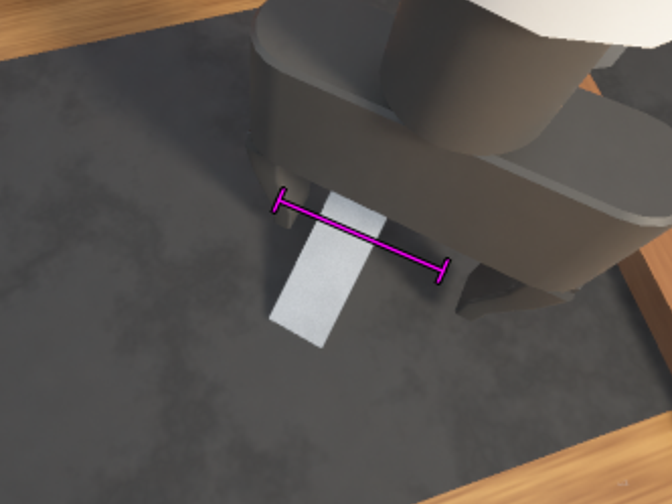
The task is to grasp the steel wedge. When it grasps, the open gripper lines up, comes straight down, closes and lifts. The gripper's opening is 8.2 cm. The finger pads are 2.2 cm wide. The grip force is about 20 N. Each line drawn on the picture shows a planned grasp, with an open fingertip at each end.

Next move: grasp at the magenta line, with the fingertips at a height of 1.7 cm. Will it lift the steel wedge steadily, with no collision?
Yes.
